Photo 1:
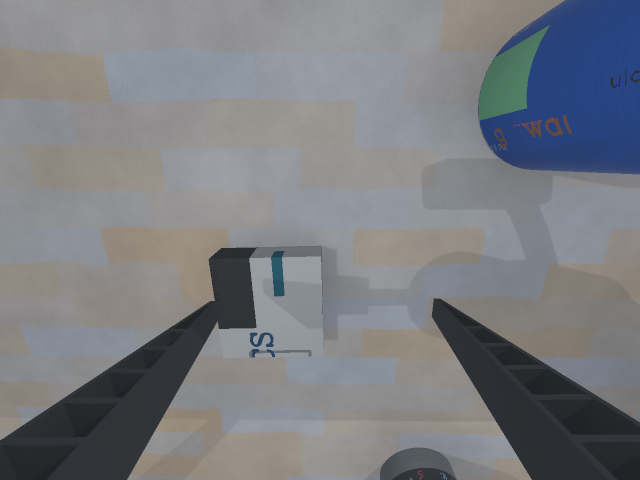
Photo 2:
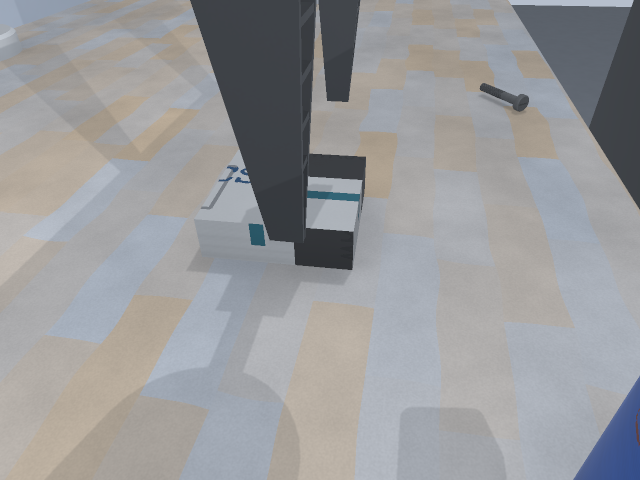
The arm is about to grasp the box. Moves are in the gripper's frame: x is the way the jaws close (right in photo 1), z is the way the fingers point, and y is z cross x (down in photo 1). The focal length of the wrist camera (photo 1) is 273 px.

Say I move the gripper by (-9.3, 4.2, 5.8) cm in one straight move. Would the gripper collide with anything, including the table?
Yes
